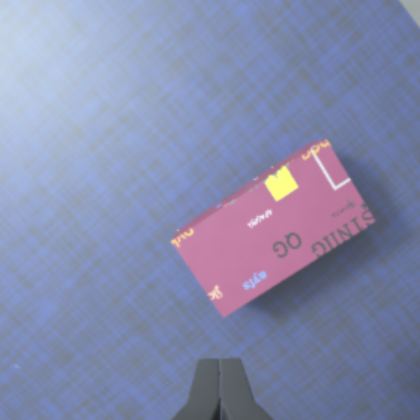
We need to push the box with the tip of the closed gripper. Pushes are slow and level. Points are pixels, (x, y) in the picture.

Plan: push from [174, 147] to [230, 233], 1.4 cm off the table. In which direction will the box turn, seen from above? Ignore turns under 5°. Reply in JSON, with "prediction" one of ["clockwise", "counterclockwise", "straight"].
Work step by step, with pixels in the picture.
In the picture, it goes mostly down.
The center of mass is at [268, 226].
The push's line passes left of the center of mass.
Pushing down, left of the center of mass, turns it counterclockwise.
Answer: {"prediction": "counterclockwise"}
